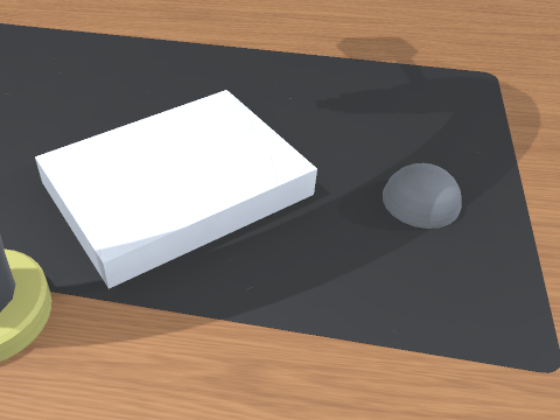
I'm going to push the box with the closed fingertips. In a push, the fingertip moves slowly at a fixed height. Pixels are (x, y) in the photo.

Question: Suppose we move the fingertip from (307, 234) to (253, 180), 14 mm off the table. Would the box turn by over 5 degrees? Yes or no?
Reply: Yes
